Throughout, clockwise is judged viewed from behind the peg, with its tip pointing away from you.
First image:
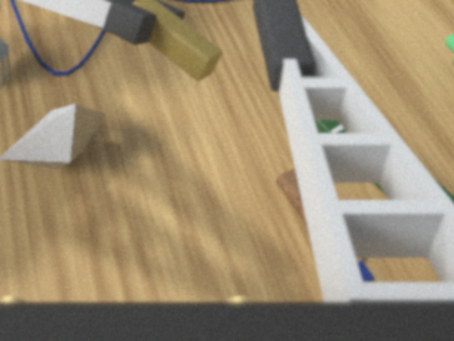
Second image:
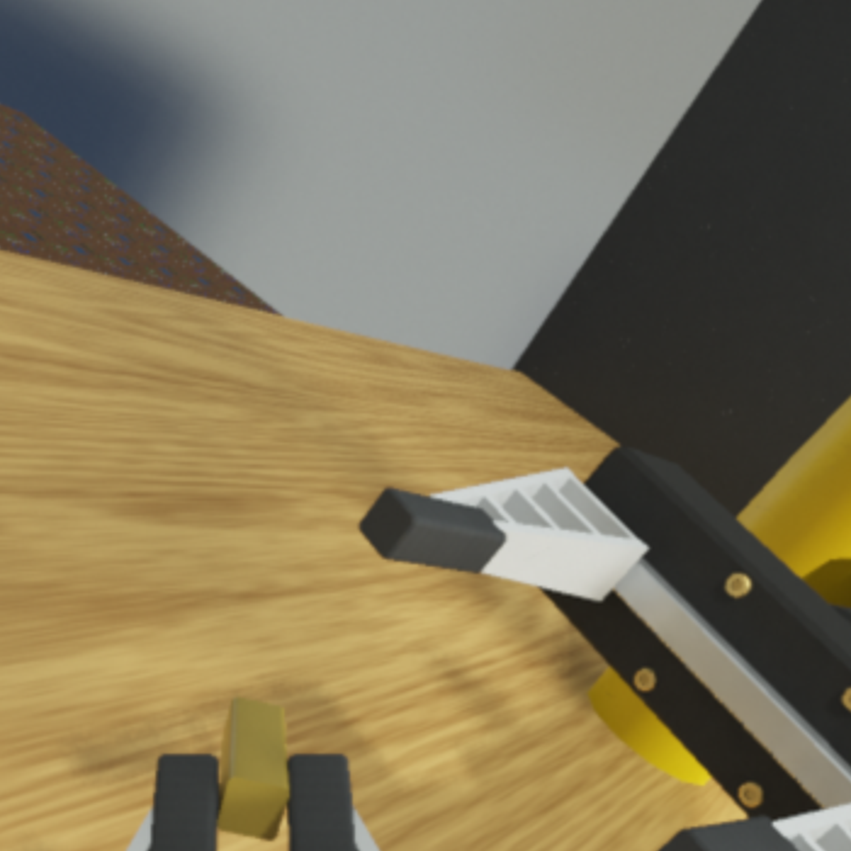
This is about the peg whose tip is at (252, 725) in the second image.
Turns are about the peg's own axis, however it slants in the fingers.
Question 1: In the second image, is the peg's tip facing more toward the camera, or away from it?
Away
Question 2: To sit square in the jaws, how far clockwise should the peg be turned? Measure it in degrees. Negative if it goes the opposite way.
-13
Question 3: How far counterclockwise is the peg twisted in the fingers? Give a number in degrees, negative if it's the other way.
-13
